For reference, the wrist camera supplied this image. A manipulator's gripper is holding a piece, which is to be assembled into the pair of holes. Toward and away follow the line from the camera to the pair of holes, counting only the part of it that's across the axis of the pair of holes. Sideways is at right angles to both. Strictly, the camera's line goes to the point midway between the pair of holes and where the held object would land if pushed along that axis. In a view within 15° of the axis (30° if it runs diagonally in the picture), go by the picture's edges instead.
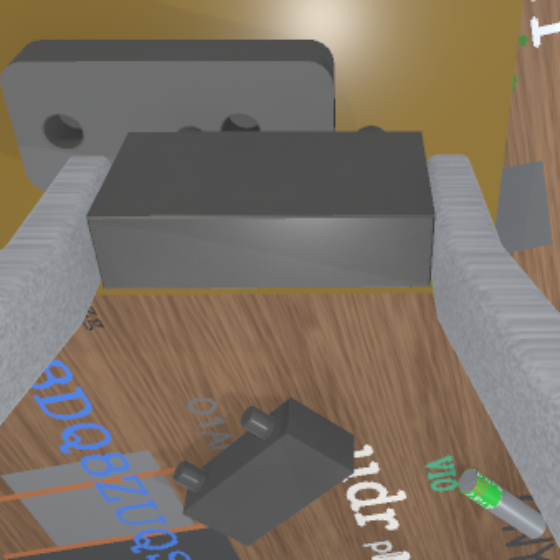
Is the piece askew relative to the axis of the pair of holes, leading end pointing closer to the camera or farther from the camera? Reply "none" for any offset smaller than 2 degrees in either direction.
none
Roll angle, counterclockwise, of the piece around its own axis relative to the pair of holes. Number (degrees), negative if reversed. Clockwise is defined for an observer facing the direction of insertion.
0
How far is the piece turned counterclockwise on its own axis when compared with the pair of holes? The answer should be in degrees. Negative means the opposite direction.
0
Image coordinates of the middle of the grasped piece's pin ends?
(281, 140)
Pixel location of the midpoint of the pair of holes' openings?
(151, 132)
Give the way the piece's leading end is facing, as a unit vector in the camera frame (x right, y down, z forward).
[-0.01, -0.56, 0.83]
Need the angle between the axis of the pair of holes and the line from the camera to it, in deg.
32
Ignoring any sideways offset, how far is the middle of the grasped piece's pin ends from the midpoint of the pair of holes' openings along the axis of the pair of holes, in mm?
2.7 mm
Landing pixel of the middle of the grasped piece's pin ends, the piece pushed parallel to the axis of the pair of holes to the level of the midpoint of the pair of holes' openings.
(282, 135)
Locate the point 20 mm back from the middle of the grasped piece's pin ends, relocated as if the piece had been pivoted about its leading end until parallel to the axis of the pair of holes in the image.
(274, 186)
